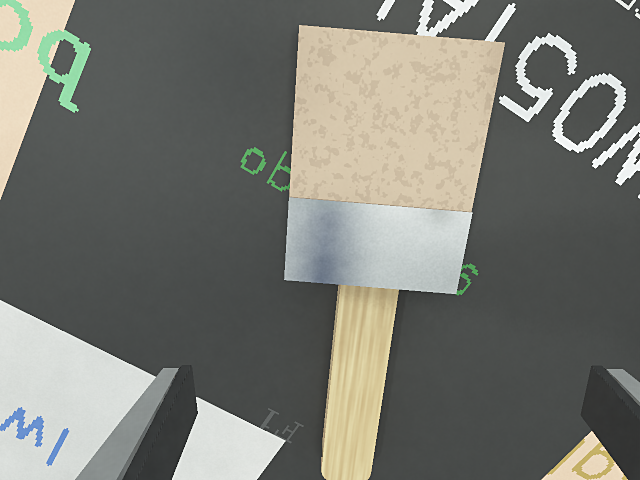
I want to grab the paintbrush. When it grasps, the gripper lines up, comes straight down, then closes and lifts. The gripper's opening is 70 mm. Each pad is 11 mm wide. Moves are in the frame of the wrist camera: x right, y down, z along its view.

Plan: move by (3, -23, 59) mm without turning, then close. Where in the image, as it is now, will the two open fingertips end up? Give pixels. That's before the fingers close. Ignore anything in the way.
(256, 254) and (482, 253)

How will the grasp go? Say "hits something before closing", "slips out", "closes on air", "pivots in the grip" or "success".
success
